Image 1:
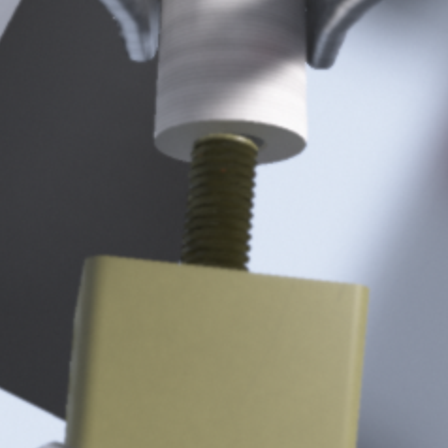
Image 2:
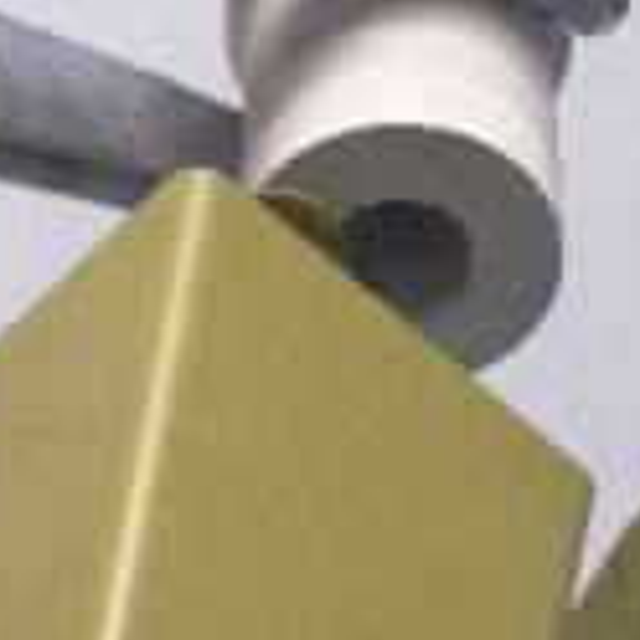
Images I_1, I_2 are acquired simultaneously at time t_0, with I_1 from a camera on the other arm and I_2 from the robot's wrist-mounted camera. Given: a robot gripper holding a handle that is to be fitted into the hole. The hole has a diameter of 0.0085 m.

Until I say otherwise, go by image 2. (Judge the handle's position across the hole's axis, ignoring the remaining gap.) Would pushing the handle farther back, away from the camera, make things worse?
No

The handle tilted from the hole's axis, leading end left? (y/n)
no

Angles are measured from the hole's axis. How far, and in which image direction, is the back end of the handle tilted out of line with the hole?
6° to the left
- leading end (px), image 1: [225, 146]
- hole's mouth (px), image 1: [230, 144]
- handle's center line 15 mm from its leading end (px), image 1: [214, 270]
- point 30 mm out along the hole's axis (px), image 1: [224, 393]
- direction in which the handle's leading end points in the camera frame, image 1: [0.03, -0.89, 0.45]
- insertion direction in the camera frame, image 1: [-0.01, -0.93, 0.36]
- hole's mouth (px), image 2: [400, 262]
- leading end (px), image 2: [283, 243]
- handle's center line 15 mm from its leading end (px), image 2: [246, 423]
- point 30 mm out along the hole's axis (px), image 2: [402, 639]
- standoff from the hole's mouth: 0.003 m
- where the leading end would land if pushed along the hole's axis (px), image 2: [284, 213]
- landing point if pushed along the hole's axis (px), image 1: [225, 125]

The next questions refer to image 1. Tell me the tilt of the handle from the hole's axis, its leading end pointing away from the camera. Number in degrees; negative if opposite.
6

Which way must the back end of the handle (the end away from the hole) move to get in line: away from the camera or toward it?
Away from the camera
